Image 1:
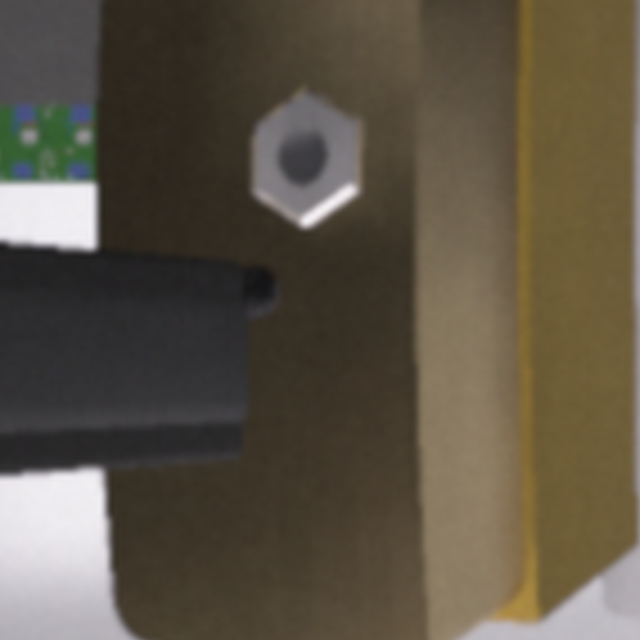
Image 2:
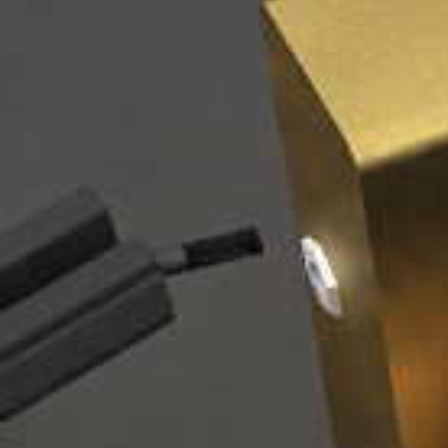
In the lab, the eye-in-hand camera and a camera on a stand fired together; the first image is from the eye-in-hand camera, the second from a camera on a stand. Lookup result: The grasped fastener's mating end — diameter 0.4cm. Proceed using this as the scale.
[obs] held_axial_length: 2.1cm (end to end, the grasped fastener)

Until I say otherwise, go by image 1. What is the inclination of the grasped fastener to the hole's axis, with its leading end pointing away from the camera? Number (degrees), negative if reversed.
+3
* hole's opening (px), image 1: [302, 156]
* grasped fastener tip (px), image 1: [259, 289]
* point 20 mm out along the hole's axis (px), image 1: [159, 137]
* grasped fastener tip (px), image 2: [259, 240]
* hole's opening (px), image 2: [316, 278]
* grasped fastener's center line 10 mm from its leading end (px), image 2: [185, 257]
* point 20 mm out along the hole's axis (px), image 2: [174, 330]
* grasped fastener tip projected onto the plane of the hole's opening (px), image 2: [307, 222]
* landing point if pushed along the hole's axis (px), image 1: [302, 287]

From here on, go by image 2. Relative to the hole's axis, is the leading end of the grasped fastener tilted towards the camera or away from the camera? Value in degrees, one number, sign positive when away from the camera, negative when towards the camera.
+2
